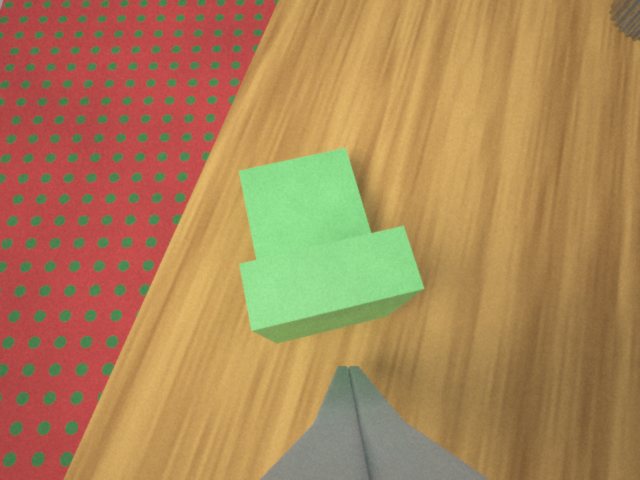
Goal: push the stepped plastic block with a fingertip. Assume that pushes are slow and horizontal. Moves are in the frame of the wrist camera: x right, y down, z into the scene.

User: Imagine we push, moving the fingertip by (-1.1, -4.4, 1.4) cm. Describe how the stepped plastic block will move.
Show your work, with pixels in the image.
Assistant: The push goes from (348, 380) to (320, 263).
In the image, it goes mostly up.
The center of mass is at (318, 260).
The push's line passes through the center of mass.
Pushing up, through the center of mass, slides it with almost no turn.
Answer: It slides along with almost no turn.
